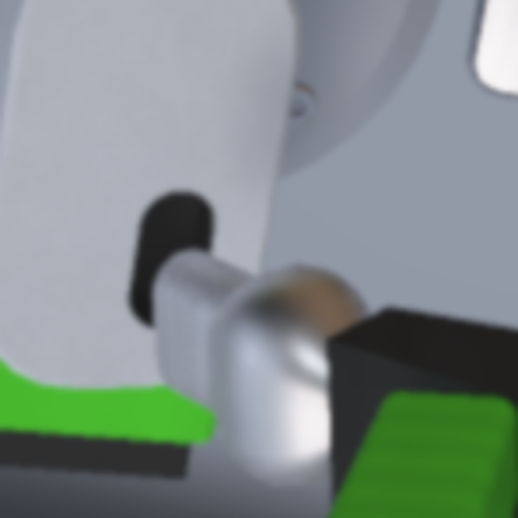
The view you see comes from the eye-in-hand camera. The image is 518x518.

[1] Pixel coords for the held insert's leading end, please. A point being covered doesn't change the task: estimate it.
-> (182, 318)
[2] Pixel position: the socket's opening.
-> (172, 260)
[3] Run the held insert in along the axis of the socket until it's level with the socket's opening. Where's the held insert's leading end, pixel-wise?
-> (158, 250)
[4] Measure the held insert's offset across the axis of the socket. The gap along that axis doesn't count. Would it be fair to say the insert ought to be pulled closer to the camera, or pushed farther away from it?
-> pushed
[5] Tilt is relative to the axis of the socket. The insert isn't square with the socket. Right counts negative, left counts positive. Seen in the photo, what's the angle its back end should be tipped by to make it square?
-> 28°
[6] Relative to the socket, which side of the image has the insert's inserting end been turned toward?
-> Left
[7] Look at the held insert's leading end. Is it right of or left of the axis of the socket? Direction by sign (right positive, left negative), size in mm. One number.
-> -0.7
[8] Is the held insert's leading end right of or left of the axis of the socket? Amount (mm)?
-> 0.7 mm left
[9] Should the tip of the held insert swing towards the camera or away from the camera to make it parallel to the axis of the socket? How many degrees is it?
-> 9° away
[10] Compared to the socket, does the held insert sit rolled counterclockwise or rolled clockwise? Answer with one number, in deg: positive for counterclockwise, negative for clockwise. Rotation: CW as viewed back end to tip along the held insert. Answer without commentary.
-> 12
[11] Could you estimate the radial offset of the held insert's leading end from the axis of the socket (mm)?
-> 1.4
